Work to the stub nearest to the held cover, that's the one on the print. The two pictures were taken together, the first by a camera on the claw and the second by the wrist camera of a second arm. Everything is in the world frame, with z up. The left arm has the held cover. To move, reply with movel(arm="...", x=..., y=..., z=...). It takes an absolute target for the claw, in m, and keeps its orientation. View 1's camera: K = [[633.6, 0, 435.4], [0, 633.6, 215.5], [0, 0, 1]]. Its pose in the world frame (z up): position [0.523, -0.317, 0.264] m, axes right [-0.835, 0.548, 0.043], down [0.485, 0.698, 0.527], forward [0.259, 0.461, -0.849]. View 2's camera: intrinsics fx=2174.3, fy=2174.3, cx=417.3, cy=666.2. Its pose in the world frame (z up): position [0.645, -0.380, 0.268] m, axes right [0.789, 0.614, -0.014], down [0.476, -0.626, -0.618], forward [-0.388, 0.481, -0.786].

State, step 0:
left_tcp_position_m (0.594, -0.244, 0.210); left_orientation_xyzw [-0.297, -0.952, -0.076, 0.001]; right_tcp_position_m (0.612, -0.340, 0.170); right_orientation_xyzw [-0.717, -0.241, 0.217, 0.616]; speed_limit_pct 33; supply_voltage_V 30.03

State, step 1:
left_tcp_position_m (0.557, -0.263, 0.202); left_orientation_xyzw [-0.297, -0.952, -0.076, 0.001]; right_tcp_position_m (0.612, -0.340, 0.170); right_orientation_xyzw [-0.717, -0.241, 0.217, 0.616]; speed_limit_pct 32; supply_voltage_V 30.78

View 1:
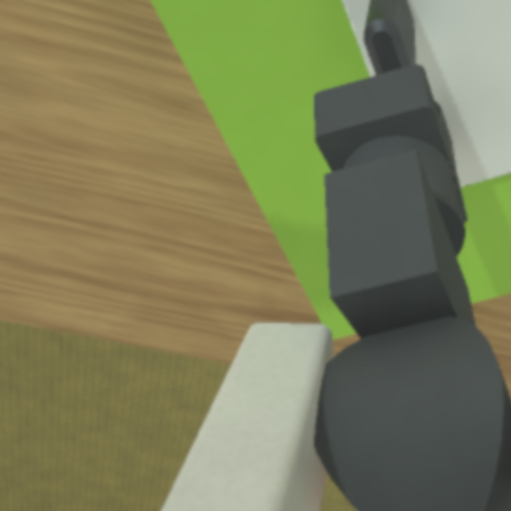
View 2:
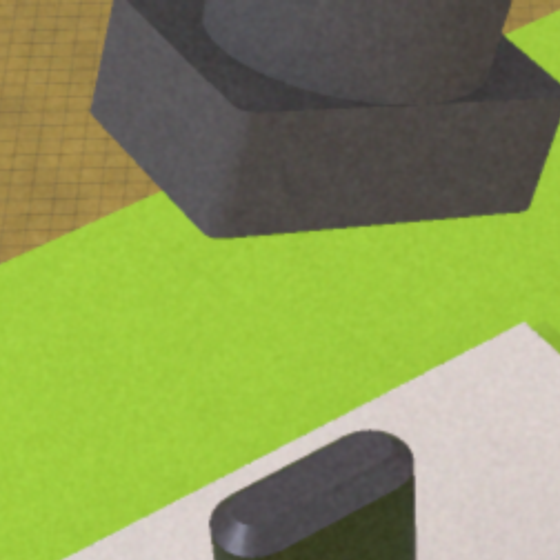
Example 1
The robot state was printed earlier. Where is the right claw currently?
(0.612, -0.340, 0.170)
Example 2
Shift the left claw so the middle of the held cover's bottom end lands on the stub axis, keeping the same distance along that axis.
movel(arm="left", x=0.556, y=-0.265, z=0.202)
